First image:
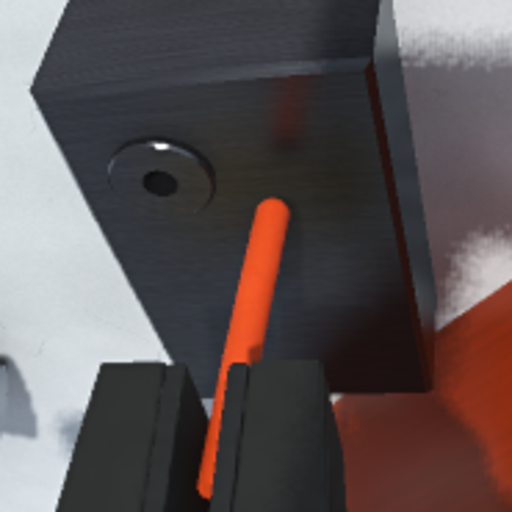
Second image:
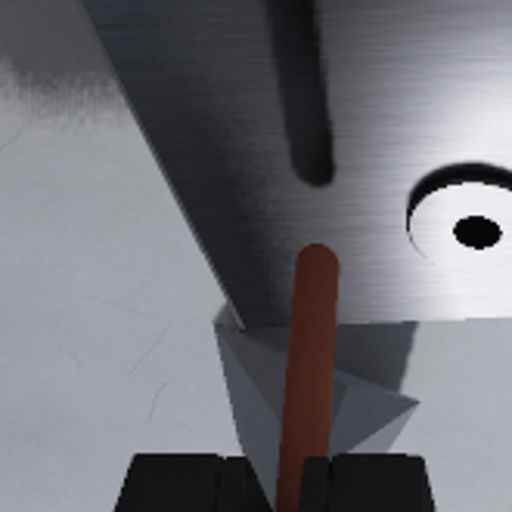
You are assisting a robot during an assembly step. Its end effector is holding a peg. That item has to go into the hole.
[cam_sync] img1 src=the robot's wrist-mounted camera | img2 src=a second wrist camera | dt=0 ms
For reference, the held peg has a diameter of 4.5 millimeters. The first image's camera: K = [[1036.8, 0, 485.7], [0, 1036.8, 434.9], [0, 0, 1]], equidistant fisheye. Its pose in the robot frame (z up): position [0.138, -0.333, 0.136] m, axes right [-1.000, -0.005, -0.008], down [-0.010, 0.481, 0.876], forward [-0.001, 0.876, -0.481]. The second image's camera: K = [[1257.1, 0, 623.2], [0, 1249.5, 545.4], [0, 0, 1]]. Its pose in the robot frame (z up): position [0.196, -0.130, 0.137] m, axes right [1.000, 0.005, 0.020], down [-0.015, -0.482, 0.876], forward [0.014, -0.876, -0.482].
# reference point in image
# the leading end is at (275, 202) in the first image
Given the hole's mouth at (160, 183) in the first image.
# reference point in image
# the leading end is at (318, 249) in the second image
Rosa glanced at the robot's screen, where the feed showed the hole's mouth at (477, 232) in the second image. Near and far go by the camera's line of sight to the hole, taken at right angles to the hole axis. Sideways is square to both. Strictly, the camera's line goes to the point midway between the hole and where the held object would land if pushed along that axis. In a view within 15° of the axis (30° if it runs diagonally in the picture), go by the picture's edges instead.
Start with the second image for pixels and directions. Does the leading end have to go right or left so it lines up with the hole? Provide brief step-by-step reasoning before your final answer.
Leading end at (318, 249), hole at (477, 232)
Gap along the axis ≈ 3.1 mm
Pushed straight in, it lands at (321, 227)
Its miss has a component of 156.2 px left
Scale that way ≈ 9.57 px/mm
Offset = 156.2 / 9.57 = 16.3 mm
Answer: Right
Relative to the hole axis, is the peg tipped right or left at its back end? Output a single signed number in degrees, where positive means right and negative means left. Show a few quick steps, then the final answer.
Leading end at (318, 249)
20 mm back along its center line: (307, 404)
If it were straight, that would be at (298, 405)
The difference has a component of 8.7 px right
At about 10.61 px/mm, that's 8.7 / 10.61 = 0.8 mm
Its back end leans asin(0.8 / 20) = 2° that way, so its leading end points left
Answer: 2
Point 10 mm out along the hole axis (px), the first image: (145, 240)
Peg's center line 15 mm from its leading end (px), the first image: (255, 293)
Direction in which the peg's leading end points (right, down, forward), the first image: [0.05, -0.88, 0.48]
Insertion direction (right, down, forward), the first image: [0.01, -0.88, 0.48]
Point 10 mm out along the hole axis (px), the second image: (474, 305)
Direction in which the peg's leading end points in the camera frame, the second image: [-0.06, -0.87, 0.48]
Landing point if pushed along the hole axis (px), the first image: (278, 185)
